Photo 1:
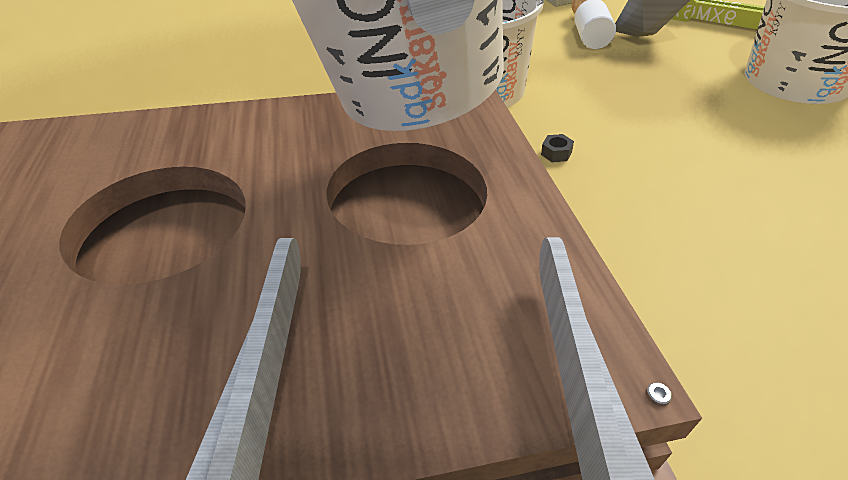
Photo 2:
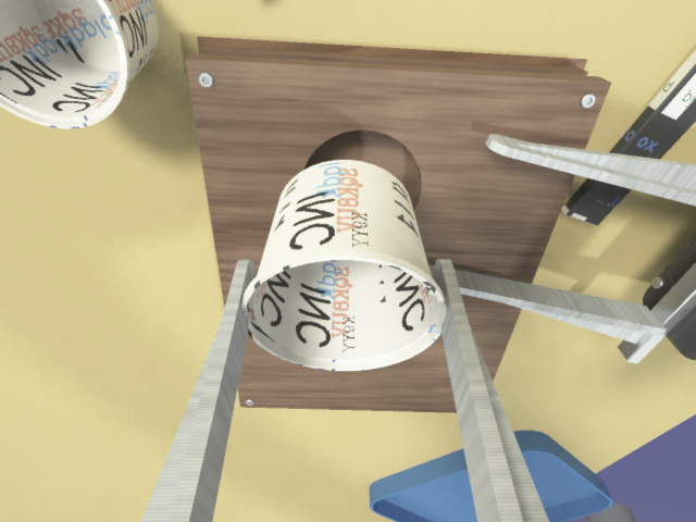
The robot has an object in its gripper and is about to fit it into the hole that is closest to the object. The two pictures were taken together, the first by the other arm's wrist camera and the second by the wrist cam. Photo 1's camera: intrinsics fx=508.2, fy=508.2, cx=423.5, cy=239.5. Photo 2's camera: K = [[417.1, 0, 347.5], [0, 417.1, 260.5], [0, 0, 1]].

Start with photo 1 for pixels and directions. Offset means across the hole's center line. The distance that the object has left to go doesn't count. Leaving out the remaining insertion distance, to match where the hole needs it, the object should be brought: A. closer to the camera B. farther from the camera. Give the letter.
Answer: A
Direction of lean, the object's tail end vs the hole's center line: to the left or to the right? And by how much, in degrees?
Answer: left, 12.8 deg
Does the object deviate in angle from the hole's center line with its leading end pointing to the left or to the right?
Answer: right
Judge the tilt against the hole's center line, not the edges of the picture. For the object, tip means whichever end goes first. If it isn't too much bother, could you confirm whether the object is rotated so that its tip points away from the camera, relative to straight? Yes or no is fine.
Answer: Yes
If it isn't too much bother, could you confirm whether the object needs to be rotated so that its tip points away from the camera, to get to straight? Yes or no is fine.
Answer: No
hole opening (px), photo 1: (407, 188)
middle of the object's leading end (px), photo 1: (420, 80)
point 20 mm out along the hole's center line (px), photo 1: (406, 121)
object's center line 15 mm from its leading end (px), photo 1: (406, 18)
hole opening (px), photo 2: (361, 189)
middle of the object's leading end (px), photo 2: (345, 215)
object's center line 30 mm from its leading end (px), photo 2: (344, 300)
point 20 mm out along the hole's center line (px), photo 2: (363, 218)
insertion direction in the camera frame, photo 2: [-0.01, -0.58, 0.81]
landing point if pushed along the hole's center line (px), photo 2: (344, 176)
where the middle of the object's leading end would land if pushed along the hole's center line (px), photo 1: (419, 172)
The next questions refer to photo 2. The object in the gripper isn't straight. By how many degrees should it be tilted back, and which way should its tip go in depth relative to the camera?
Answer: 13.0°, tip away from the camera
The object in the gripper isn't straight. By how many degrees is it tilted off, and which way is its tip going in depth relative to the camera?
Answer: 13.0°, tip toward the camera
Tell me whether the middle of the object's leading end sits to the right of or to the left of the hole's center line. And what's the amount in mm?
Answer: left, 5 mm
